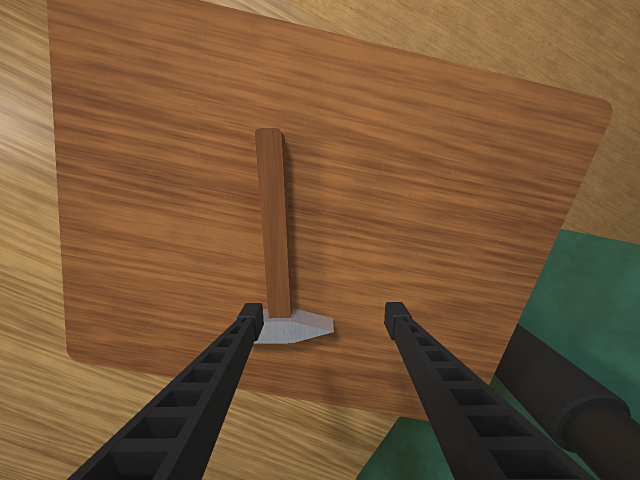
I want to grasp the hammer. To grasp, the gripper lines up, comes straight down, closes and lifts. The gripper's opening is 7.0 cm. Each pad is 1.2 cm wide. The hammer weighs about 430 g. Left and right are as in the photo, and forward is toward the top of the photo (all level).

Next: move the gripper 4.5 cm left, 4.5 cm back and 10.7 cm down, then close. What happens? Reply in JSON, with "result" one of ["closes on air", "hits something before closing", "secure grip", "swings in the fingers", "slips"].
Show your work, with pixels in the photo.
Open fingertips: (246, 297) and (312, 297)
Their height above the table: 0.8 cm
Way in: clear.
The fingers overlap it by 1.1 cm from their tips.
Width at the pads: 2.2 cm
Once gripped, the pads press on it head-on.
Weight: about 430 g
Center of mass: (278, 315), 2.0 cm horizontally from the middle of where it's gripped
The pads can hold that.
Answer: {"result": "secure grip"}

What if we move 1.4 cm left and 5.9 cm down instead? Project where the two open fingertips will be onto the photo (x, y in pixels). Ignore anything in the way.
(263, 275) and (348, 274)

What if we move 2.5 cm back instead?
(265, 351) and (381, 350)

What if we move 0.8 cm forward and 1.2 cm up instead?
(257, 312) and (391, 311)

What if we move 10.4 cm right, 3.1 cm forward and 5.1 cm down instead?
(414, 240) and (507, 240)
